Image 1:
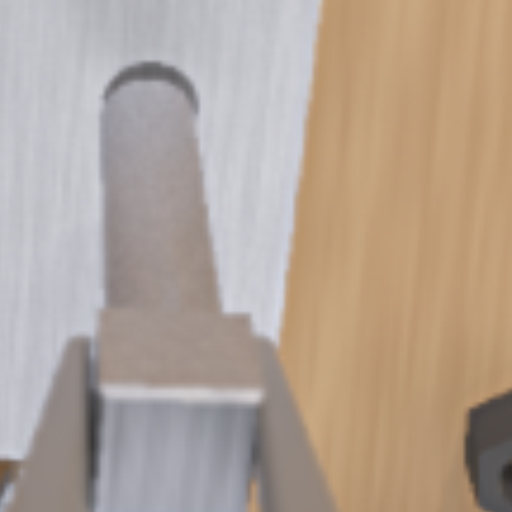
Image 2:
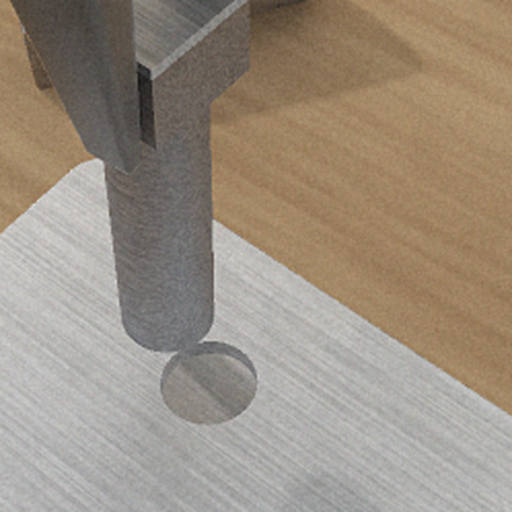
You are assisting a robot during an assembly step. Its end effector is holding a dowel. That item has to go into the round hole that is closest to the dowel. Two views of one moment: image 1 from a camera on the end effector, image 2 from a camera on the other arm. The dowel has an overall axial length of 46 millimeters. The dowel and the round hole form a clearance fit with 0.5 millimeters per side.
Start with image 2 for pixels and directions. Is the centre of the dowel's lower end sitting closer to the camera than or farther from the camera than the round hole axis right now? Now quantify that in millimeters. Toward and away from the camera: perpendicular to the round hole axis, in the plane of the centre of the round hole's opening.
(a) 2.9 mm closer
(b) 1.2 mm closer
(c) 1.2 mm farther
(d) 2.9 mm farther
d
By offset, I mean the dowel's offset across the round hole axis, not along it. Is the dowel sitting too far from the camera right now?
Yes
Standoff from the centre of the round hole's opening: 11.1 mm
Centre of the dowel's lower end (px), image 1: (147, 121)
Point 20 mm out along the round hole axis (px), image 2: (195, 283)
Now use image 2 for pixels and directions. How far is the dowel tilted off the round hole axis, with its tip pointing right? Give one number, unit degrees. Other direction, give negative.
-3
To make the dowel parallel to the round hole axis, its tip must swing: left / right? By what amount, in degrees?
Right, 3°
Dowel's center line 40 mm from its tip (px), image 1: (170, 401)
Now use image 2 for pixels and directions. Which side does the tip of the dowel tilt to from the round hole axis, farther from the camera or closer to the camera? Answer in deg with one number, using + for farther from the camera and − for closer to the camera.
-1
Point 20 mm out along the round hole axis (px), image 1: (150, 206)
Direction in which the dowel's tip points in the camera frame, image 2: [0.02, 0.52, 0.85]
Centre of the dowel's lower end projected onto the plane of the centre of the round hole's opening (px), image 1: (147, 71)
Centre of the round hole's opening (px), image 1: (150, 105)
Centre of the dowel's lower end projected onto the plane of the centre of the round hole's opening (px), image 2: (176, 366)
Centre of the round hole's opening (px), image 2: (208, 382)
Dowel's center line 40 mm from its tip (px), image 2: (150, 51)
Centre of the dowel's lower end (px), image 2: (167, 313)
